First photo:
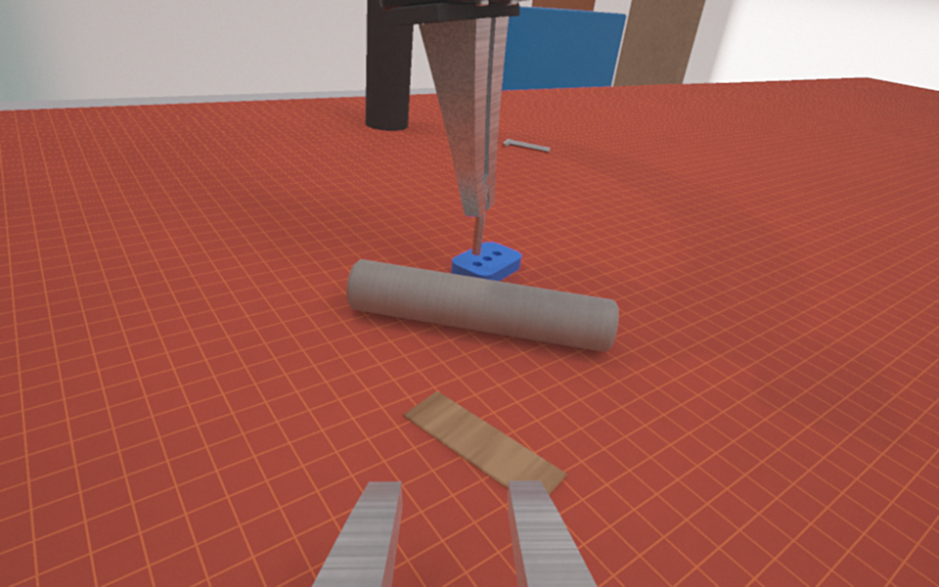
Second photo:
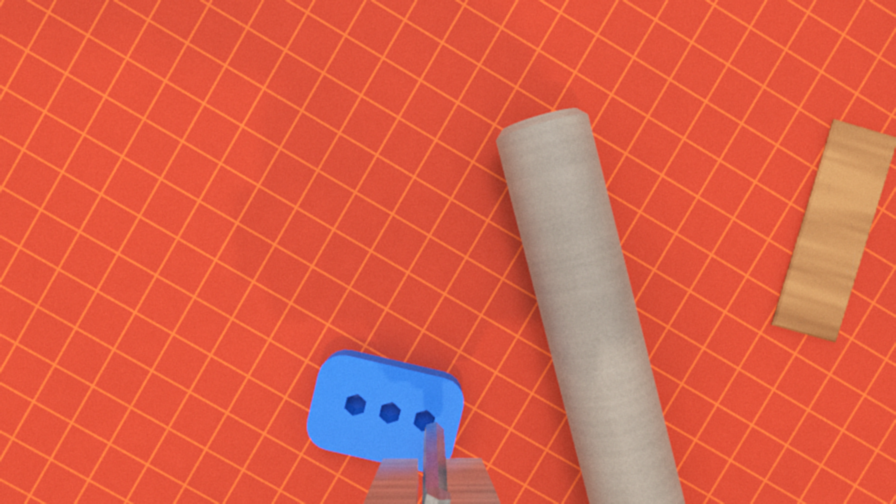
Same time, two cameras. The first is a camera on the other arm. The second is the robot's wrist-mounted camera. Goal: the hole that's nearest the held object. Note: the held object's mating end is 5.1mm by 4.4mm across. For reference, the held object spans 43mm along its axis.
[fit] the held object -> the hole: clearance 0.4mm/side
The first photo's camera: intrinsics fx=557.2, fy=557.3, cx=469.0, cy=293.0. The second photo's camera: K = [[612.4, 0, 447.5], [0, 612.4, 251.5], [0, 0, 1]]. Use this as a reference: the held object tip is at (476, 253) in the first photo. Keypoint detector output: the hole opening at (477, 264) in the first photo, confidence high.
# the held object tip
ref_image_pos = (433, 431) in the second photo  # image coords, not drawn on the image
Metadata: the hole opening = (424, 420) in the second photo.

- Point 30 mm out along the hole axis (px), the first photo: (483, 210)
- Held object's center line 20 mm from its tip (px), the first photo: (480, 217)
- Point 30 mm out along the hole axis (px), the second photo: (422, 466)
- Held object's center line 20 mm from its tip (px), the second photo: (434, 463)
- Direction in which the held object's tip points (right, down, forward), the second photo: [-0.03, -0.05, 1.00]
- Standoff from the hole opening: 6.8 mm
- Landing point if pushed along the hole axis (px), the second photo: (433, 422)
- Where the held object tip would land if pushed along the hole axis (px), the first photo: (474, 265)
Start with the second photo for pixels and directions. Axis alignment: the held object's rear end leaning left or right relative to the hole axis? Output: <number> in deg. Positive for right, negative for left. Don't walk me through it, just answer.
0
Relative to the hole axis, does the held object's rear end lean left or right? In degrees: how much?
0°
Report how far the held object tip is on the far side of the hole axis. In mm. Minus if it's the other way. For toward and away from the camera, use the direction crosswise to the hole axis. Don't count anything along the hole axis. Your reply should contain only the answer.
0.4
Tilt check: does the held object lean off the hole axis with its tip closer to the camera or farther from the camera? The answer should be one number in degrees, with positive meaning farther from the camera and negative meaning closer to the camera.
0
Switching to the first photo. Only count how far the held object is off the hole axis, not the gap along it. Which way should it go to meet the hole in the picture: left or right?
Right
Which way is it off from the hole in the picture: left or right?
Left
